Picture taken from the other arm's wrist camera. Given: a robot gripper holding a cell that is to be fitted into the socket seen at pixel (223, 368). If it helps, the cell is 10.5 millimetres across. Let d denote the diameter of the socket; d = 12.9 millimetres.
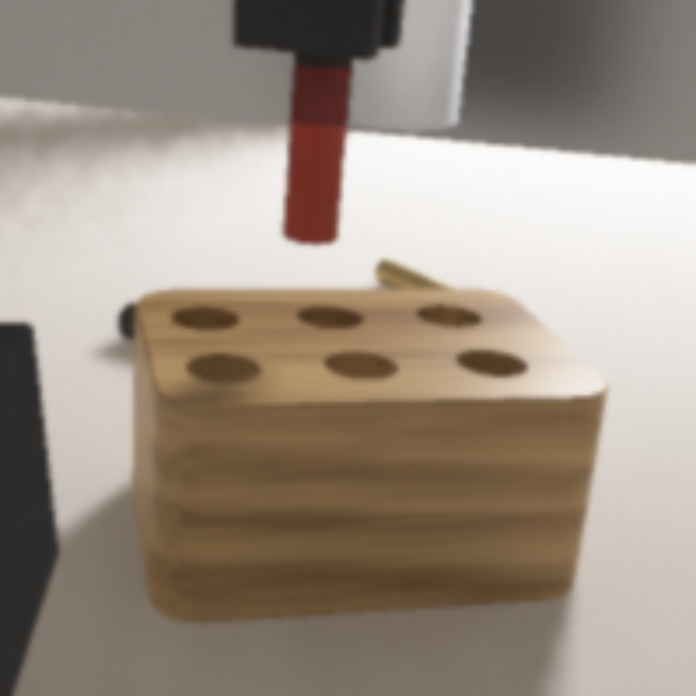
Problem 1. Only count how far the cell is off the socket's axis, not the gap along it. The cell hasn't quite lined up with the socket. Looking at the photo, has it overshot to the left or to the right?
It has overshot to the right.
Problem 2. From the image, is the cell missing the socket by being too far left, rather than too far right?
No
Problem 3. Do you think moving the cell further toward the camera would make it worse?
No
